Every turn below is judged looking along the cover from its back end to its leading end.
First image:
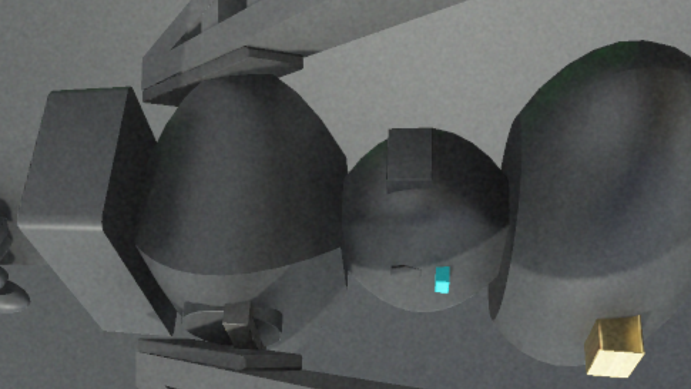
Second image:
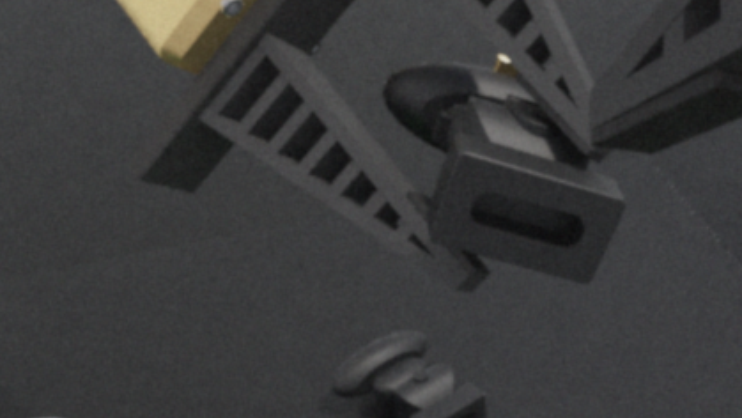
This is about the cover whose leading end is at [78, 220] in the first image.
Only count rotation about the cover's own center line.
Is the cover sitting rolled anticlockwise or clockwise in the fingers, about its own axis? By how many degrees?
Clockwise, 24°
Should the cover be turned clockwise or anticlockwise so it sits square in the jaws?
Anticlockwise
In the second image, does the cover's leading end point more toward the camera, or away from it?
Toward
